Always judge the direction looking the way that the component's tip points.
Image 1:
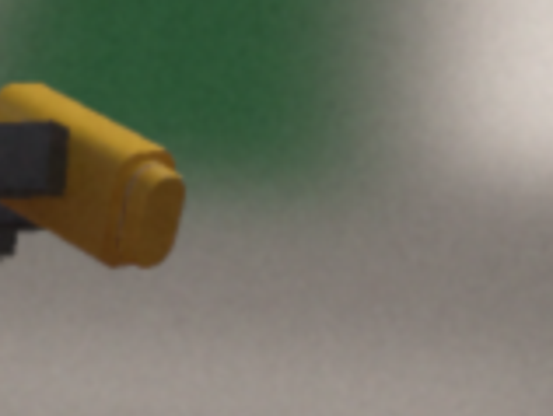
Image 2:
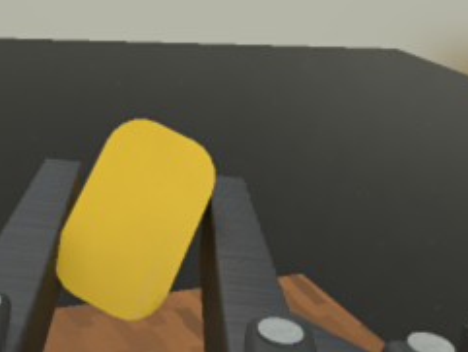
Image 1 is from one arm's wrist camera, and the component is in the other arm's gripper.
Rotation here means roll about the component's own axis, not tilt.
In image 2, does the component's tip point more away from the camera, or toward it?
away
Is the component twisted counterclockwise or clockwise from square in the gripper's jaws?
clockwise
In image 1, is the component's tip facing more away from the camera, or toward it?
toward
